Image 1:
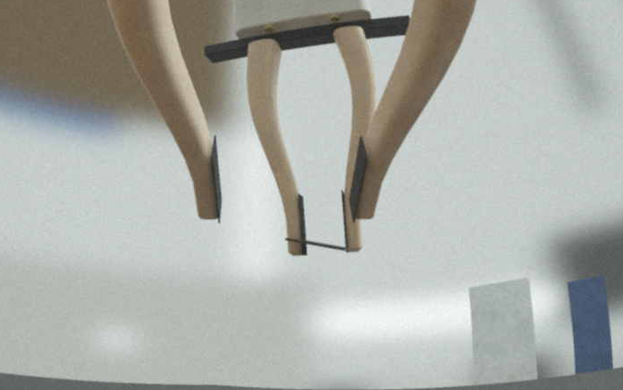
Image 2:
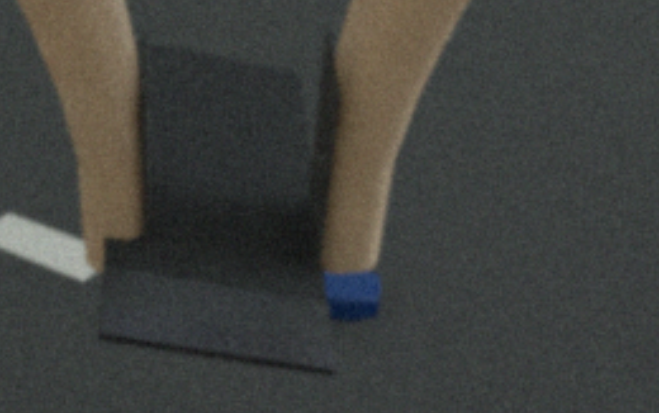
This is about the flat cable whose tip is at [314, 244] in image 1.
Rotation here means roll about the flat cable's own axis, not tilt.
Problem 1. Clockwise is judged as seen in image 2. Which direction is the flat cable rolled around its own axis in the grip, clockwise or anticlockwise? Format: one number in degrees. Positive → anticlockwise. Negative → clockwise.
-14

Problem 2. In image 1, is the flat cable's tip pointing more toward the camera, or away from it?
Toward
